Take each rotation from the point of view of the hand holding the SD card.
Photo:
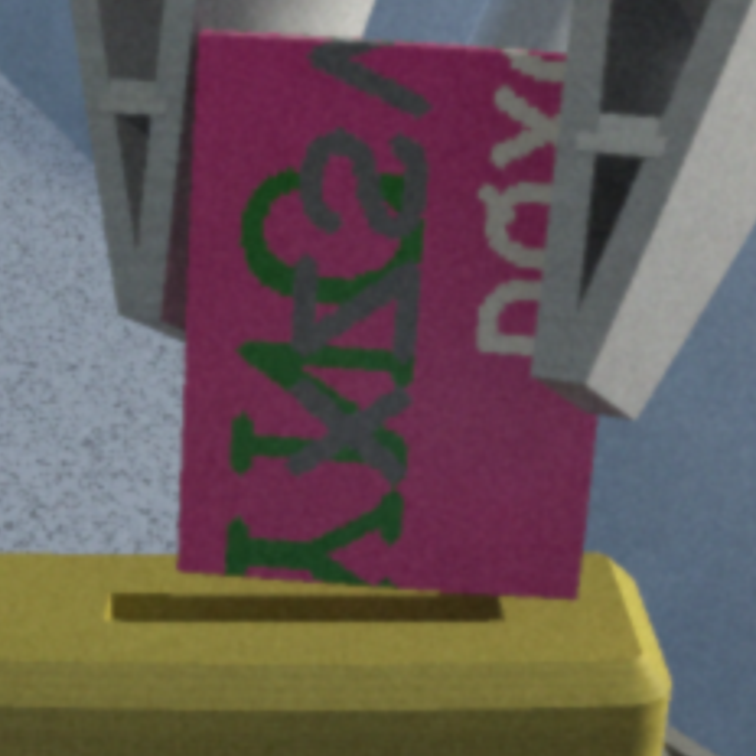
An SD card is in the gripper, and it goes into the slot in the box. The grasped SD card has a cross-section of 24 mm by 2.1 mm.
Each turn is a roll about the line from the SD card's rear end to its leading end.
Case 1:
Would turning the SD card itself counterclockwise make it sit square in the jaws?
no
